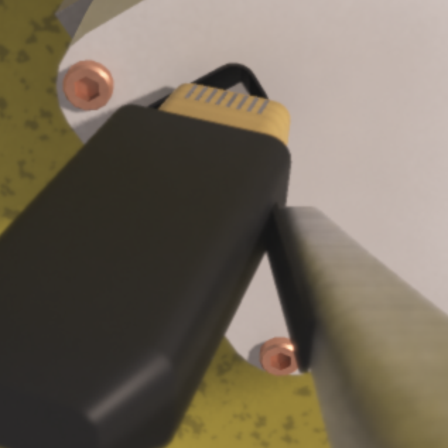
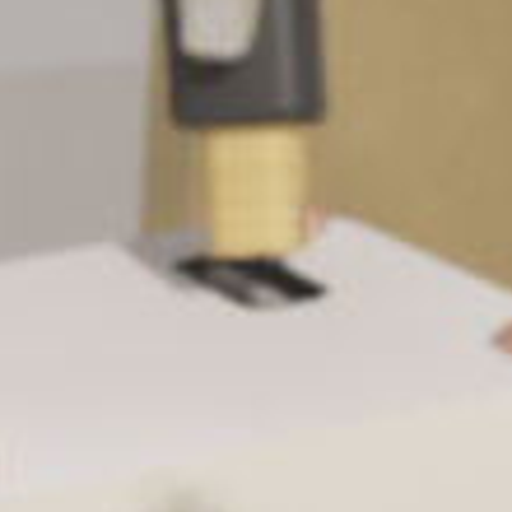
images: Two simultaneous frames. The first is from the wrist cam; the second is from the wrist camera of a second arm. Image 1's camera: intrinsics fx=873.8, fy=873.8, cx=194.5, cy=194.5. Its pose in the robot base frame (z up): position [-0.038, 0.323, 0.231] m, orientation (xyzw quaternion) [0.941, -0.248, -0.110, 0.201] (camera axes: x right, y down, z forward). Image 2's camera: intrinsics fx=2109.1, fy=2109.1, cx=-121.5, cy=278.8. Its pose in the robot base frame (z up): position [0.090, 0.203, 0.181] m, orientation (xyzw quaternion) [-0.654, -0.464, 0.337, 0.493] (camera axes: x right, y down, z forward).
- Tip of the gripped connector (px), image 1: (230, 118)
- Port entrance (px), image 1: (204, 114)
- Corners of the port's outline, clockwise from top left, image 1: (135, 116), (241, 59), (273, 111), (169, 164)
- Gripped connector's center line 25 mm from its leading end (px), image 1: (151, 232)
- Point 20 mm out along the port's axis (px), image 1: (195, 194)
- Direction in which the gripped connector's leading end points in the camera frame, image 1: [0.35, -0.52, 0.78]
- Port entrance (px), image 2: (248, 278)
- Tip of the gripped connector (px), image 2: (260, 252)
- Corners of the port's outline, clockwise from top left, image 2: (167, 262), (246, 247), (335, 294), (251, 311)
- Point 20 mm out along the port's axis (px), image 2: (244, 56)
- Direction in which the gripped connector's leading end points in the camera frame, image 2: [0.07, 1.00, 0.02]
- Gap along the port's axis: 3.5 mm
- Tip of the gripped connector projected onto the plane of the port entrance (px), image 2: (260, 291)
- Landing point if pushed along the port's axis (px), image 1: (231, 106)
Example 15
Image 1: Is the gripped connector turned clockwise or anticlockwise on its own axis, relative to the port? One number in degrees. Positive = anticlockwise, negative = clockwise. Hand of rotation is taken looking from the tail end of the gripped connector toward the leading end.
-34
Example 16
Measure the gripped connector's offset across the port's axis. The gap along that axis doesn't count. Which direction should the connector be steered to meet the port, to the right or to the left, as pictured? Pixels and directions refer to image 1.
It should be steered to the left.
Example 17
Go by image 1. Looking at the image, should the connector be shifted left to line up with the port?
Yes
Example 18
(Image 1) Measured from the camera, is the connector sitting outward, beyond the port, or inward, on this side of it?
Inward
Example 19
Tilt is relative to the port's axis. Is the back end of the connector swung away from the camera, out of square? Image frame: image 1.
Yes
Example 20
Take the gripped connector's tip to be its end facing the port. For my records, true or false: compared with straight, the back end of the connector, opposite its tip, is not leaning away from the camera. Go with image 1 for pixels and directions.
False
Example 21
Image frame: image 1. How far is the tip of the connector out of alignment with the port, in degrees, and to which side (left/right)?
17 degrees, right
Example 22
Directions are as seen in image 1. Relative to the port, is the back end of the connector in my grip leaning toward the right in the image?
No
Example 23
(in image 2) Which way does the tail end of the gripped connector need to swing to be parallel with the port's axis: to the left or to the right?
Right
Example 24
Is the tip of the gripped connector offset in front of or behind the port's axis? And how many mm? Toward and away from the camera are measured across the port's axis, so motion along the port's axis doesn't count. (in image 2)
3.5 mm in front
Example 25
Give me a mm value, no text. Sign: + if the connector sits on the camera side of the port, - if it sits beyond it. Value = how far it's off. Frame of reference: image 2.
3.5
